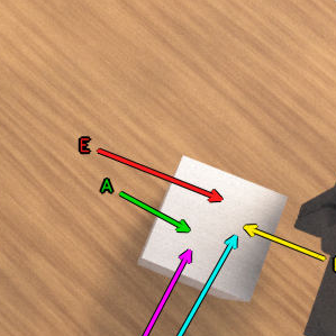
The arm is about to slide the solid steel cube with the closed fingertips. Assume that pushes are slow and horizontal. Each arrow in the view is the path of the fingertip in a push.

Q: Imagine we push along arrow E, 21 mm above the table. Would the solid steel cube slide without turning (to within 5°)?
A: No
